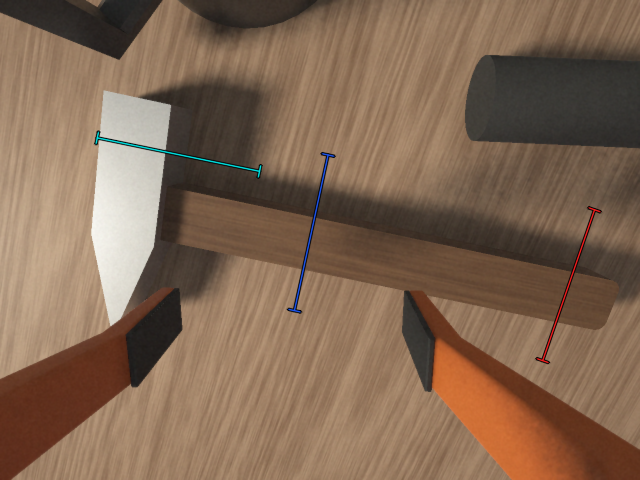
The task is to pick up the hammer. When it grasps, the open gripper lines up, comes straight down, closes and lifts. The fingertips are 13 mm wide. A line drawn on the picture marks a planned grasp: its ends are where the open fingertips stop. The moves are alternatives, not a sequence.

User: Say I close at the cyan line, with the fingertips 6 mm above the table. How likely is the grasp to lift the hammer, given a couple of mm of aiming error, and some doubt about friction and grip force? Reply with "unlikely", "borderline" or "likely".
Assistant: likely

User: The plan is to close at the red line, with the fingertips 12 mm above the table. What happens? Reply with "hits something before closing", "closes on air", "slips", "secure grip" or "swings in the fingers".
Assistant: swings in the fingers
